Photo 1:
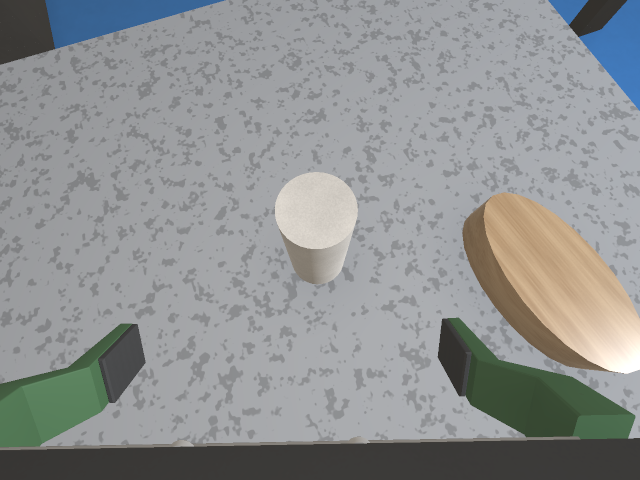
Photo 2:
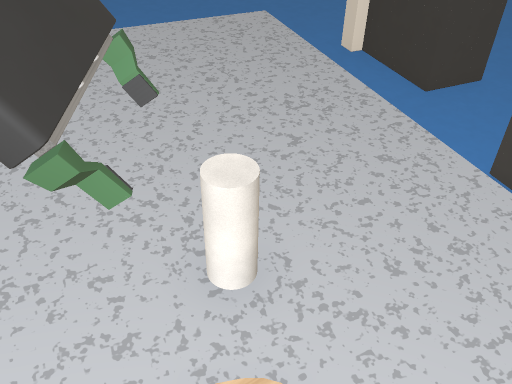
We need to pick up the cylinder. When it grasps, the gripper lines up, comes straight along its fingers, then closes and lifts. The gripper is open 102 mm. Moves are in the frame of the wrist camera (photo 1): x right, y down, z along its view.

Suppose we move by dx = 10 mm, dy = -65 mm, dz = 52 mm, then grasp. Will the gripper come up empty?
No.
